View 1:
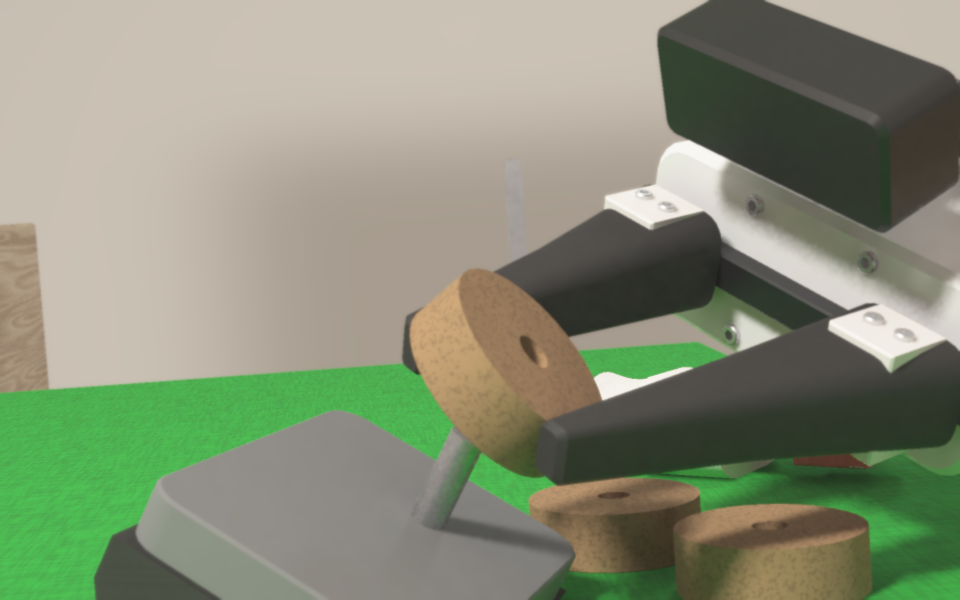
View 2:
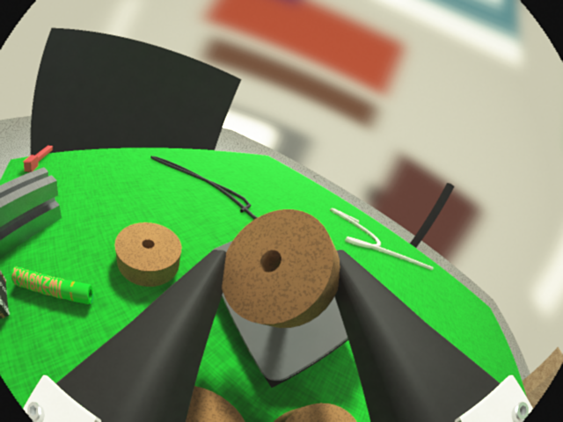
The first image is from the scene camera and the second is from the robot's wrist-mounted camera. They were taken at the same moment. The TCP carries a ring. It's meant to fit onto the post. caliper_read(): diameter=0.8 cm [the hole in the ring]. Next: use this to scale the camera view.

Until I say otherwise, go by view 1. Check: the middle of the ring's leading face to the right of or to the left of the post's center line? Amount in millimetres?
1 mm left

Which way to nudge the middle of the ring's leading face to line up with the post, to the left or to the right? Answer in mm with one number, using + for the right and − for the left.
1

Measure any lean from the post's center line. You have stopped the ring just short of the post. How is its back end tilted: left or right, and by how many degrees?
Right, 22.3°

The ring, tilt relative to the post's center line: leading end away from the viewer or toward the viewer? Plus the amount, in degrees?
9.3 degrees away

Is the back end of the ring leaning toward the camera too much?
Yes

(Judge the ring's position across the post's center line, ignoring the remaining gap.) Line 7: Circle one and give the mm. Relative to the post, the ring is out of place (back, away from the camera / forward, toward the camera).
Back, away from the camera, 1 mm

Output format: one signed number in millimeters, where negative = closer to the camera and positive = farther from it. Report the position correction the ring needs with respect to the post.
-1
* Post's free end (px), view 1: (469, 435)
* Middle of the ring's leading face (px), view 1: (484, 392)
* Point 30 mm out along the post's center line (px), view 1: (533, 304)
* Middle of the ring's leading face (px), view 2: (286, 274)
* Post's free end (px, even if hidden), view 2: (283, 284)
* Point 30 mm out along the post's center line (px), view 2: (280, 238)
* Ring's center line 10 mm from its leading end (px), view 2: (275, 265)
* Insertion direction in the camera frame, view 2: [0.05, 0.74, 0.67]
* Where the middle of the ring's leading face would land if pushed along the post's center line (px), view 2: (287, 285)
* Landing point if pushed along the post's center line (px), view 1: (465, 431)

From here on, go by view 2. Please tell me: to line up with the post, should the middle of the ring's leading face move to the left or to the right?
Left

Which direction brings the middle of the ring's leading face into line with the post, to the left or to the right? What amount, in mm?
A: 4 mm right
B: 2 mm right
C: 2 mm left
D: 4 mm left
C
